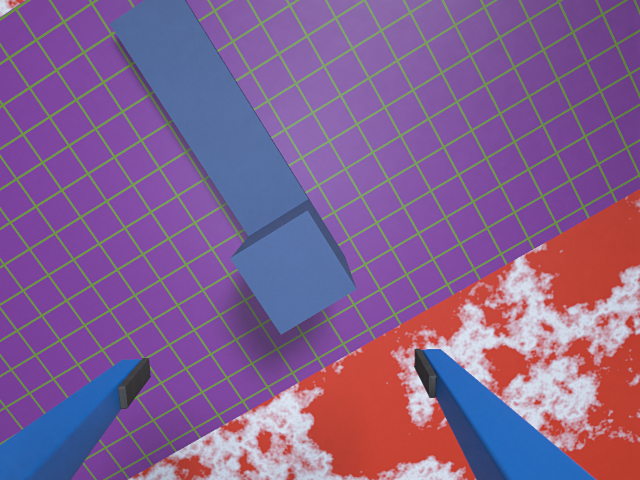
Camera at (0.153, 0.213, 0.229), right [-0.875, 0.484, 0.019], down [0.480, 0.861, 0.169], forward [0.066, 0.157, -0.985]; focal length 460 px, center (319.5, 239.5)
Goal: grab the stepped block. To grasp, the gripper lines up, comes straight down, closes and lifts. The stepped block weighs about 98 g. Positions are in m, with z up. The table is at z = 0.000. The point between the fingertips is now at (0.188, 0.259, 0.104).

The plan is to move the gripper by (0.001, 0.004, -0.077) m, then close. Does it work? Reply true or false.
false

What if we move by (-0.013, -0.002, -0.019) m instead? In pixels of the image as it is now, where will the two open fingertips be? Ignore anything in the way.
(201, 318) and (434, 310)

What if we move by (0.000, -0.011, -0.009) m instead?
(140, 325) and (390, 317)

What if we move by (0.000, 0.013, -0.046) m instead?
(208, 341) and (402, 335)

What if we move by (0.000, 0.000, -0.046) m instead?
(191, 314) and (387, 307)

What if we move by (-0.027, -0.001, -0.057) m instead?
(255, 271) and (441, 265)

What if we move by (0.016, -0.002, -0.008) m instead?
(113, 374) and (360, 366)
